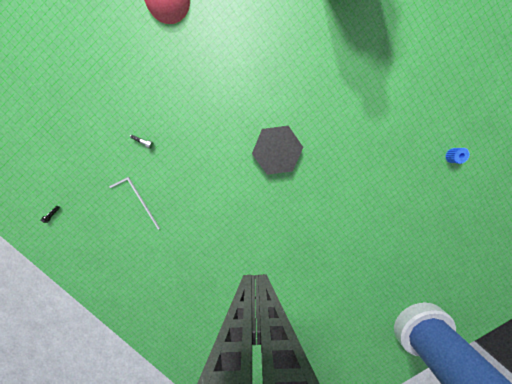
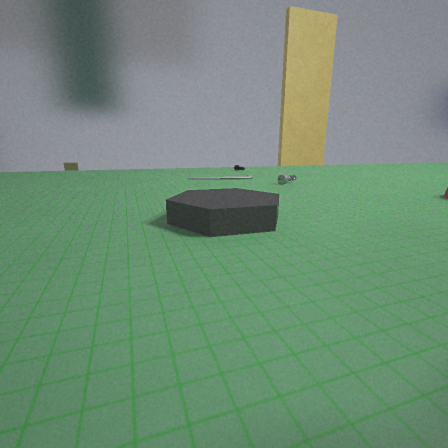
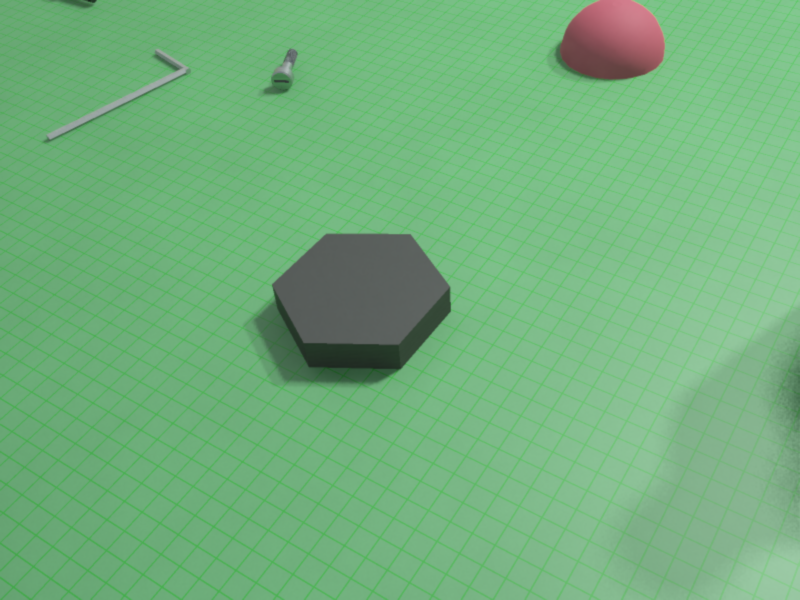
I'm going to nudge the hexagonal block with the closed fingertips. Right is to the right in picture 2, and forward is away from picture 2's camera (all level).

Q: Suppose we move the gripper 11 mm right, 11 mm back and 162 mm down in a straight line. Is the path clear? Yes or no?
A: Yes
